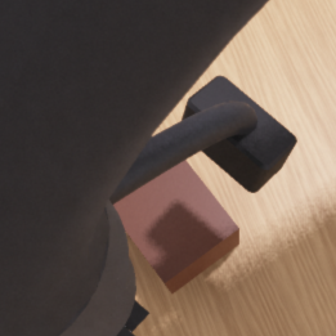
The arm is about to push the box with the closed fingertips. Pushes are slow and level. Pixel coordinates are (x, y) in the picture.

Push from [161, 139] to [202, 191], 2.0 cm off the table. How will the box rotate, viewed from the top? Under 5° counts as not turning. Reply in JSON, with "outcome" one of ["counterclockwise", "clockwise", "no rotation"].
{"outcome": "clockwise"}
